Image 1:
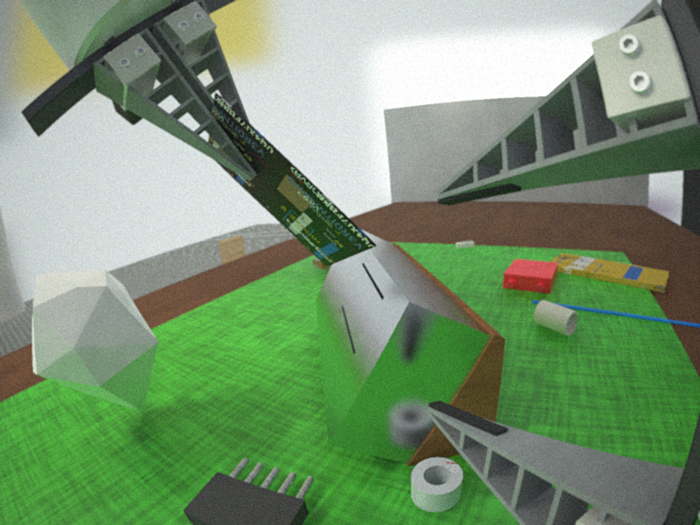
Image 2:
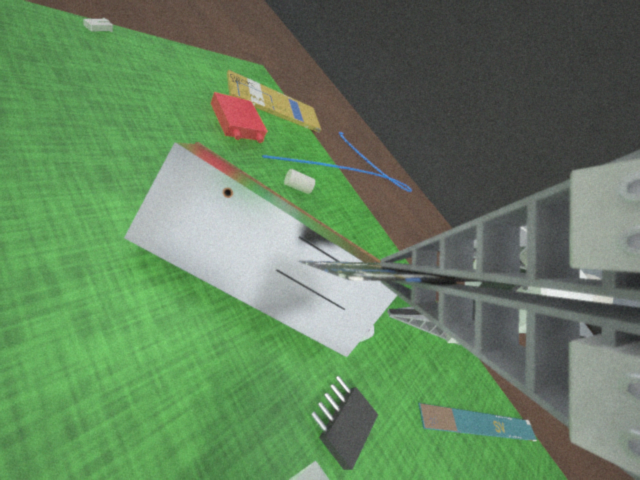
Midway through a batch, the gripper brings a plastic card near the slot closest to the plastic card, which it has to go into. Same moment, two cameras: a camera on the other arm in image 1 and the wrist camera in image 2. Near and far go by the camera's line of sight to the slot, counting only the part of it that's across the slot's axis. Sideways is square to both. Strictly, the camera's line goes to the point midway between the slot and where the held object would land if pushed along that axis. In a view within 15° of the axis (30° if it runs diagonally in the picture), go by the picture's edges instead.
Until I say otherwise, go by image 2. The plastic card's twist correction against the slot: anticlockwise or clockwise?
The twist correction is clockwise.

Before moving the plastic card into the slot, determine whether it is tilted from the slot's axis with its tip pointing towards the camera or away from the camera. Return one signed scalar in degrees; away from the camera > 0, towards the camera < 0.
14

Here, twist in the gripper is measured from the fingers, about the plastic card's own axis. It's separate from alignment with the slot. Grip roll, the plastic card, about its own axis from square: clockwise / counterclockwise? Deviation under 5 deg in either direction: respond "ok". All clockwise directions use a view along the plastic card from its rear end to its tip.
ok

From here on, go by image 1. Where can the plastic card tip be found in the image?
(348, 257)

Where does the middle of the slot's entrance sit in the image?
(371, 278)

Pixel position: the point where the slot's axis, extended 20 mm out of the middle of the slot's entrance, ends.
(331, 261)

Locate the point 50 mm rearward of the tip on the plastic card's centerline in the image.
(266, 180)

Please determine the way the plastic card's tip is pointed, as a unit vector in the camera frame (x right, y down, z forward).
[0.71, 0.67, 0.20]

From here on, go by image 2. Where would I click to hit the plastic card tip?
(343, 262)

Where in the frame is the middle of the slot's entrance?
(334, 259)

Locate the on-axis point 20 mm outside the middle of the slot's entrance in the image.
(339, 271)

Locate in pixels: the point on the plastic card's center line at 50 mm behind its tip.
(382, 269)

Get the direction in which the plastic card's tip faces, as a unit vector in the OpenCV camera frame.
[-0.21, 0.03, 0.98]

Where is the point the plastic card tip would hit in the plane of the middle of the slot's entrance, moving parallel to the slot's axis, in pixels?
(339, 254)

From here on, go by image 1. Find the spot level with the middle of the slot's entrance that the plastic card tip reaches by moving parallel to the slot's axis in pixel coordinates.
(376, 269)
